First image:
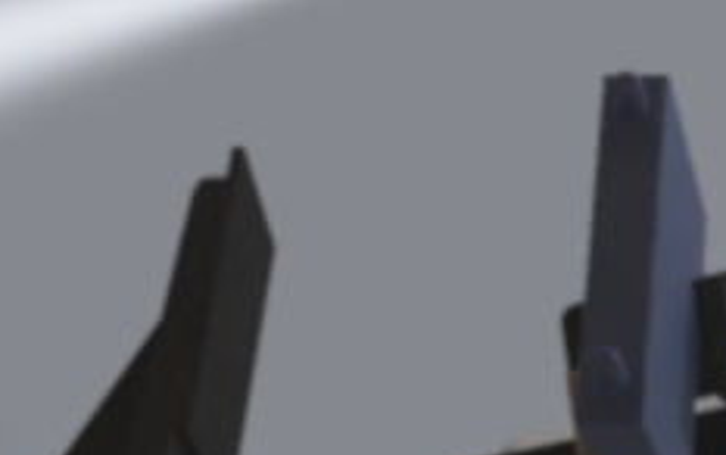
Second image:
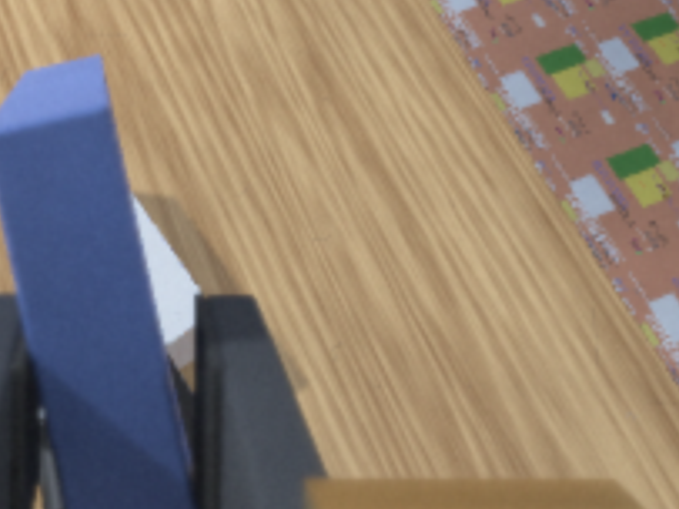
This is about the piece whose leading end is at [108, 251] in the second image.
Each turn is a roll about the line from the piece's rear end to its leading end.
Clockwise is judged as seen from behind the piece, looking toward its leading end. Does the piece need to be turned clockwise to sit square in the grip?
yes
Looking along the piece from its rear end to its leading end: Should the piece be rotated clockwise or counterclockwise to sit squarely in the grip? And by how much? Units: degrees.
clockwise, 13 deg
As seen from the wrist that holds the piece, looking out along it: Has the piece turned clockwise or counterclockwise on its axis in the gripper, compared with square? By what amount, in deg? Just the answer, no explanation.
counterclockwise, 13 deg
